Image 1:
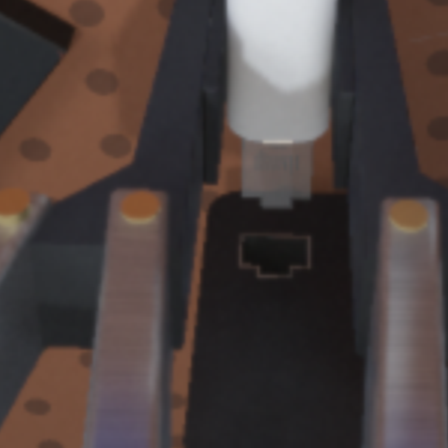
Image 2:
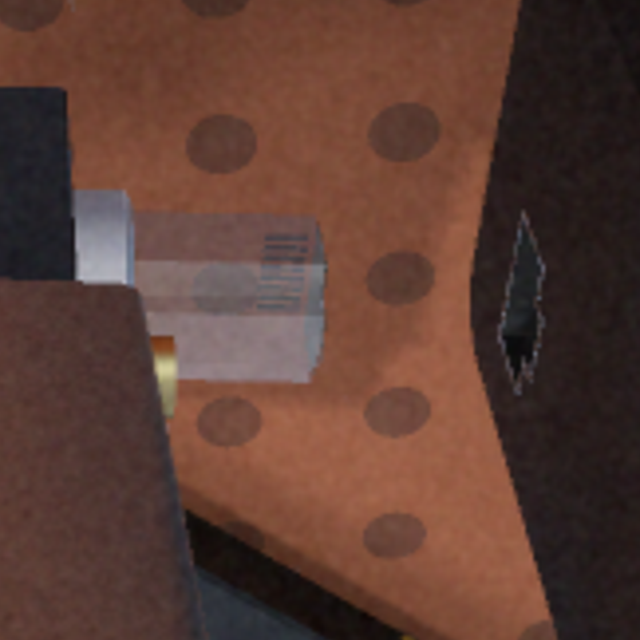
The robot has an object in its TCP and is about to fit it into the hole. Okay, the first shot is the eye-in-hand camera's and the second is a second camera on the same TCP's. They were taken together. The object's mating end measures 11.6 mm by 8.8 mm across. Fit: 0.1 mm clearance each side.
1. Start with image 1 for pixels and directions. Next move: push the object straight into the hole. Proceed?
Yes. It's lined up and straight, so slide it straight in.

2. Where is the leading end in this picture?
(276, 185)

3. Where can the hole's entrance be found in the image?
(274, 251)

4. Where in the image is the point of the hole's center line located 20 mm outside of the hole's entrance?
(277, 169)

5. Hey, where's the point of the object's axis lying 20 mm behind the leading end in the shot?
(279, 95)

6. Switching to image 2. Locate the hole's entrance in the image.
(520, 303)

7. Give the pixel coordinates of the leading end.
(315, 299)

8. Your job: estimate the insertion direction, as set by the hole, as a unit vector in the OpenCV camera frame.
[1.00, 0.03, 0.01]

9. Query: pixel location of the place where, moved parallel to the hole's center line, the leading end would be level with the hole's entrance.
(521, 304)

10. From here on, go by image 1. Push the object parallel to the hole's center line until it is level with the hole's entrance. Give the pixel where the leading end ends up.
(274, 251)
